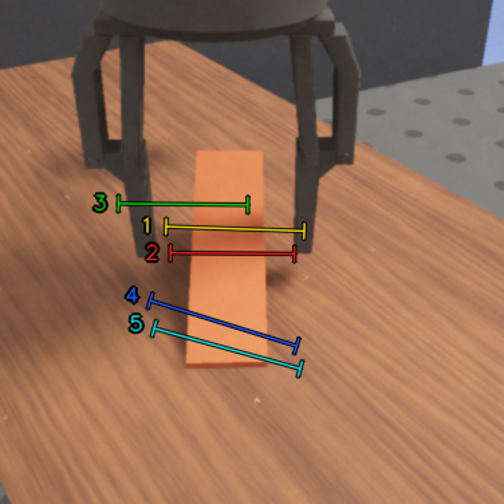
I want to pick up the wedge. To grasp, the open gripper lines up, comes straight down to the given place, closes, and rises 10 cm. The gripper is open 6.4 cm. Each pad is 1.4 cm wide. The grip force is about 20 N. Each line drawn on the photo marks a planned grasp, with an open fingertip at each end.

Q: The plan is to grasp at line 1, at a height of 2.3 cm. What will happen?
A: It's held firmly, and lifts cleanly.
